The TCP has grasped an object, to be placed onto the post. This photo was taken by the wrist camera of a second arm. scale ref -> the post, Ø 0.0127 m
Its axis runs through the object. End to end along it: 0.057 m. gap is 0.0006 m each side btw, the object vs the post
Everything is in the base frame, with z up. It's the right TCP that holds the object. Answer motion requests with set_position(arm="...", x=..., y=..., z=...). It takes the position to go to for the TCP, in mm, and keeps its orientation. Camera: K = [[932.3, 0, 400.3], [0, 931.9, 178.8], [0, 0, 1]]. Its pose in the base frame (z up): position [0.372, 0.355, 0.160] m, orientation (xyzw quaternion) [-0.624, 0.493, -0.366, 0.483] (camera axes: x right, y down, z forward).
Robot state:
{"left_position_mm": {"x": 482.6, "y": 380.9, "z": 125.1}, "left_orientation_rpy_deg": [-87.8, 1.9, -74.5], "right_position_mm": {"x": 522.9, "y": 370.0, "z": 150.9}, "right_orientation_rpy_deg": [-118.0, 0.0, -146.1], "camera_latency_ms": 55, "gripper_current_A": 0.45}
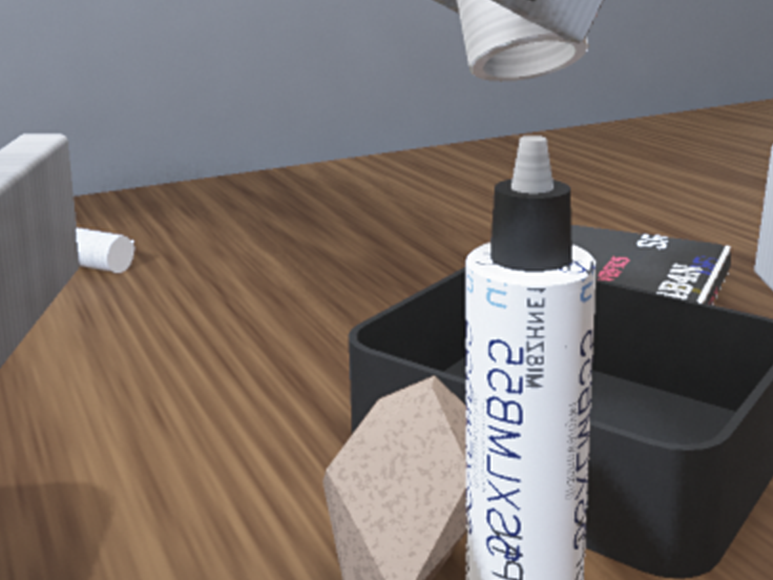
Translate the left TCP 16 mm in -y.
set_position(arm="left", x=482.6, y=364.9, z=125.1)
